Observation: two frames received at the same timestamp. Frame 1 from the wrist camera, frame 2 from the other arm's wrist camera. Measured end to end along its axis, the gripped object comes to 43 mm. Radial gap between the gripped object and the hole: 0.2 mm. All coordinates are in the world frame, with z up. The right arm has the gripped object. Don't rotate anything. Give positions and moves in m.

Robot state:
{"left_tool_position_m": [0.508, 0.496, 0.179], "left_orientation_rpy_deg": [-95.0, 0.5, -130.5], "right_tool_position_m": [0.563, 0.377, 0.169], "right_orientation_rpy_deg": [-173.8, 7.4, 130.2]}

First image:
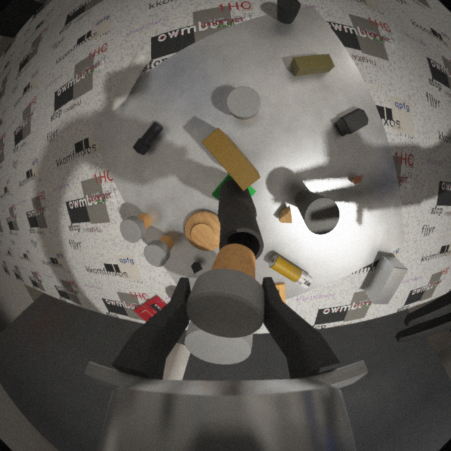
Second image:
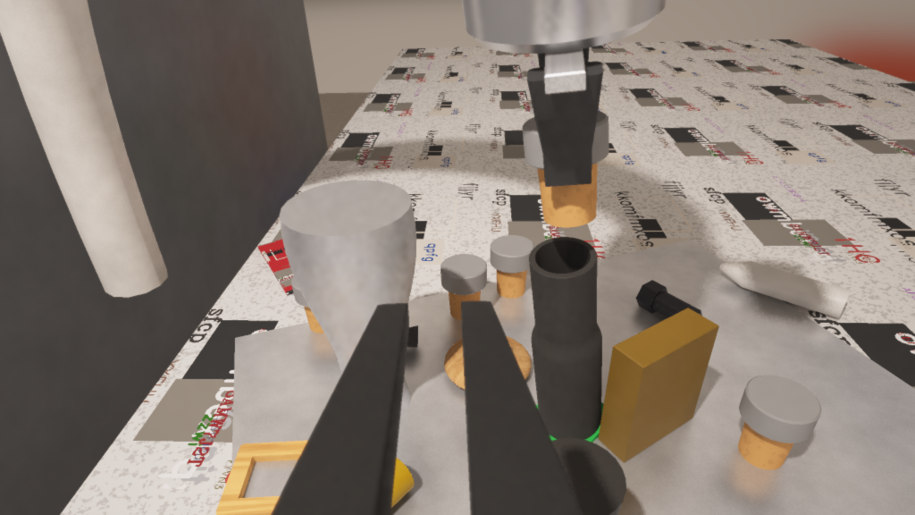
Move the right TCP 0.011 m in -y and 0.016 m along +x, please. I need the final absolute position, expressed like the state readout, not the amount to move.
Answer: [0.579, 0.366, 0.169]
